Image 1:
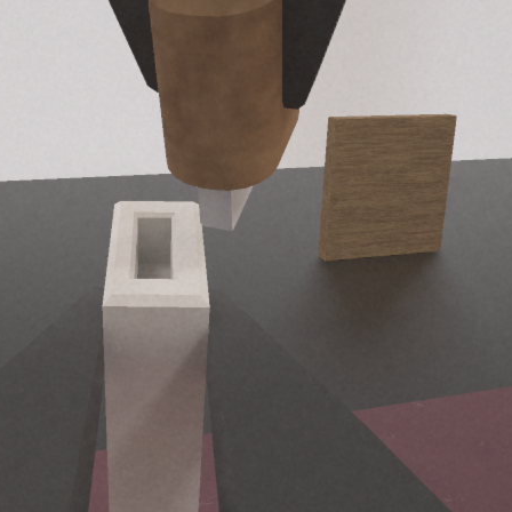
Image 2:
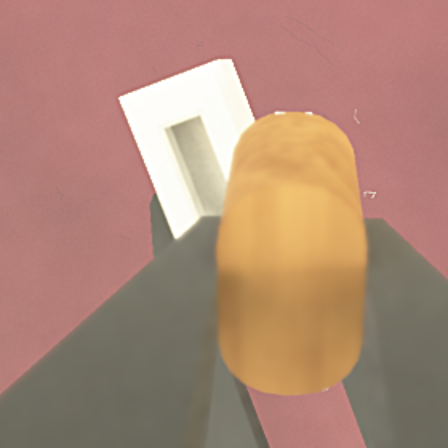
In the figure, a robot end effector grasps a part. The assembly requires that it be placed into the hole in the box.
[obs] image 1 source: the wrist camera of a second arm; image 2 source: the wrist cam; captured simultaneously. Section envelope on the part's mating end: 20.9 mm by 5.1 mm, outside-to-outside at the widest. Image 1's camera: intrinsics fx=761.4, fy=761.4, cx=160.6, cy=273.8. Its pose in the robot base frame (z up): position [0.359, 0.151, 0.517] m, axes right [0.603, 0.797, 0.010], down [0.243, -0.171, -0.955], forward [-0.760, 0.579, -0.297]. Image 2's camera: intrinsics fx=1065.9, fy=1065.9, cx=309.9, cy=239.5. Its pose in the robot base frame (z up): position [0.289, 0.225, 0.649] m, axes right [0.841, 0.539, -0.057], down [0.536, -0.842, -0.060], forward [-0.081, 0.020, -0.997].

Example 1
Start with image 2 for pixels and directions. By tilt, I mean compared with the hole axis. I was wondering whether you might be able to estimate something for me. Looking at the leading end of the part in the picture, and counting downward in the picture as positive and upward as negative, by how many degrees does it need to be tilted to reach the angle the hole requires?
+15°

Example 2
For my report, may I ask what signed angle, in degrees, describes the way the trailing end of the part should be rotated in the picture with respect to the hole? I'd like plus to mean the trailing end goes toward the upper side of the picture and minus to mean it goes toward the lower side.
+15°

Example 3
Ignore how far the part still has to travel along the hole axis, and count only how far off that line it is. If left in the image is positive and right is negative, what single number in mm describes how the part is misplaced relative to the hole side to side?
-13 mm

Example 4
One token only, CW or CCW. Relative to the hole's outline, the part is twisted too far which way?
CW

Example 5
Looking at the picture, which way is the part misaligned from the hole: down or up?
Up

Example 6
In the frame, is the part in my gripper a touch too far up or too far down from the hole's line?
up

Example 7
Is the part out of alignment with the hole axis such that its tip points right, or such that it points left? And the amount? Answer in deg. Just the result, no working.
1 deg right

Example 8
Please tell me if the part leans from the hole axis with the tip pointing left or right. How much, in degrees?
1 deg right
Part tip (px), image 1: [236, 188]
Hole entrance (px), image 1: [154, 243]
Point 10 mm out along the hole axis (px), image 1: [154, 190]
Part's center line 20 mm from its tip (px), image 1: [232, 80]
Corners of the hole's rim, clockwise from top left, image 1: [137, 213], [171, 214], [173, 276], [134, 276]
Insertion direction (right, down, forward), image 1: [-0.01, 0.85, 0.52]
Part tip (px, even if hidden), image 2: [292, 178]
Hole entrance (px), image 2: [207, 187]
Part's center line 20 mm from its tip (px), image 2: [292, 235]
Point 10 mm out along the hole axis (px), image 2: [203, 195]
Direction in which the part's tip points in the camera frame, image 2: [-0.01, -0.42, 0.91]
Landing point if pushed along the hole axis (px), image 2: [291, 170]
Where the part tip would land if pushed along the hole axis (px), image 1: [232, 250]
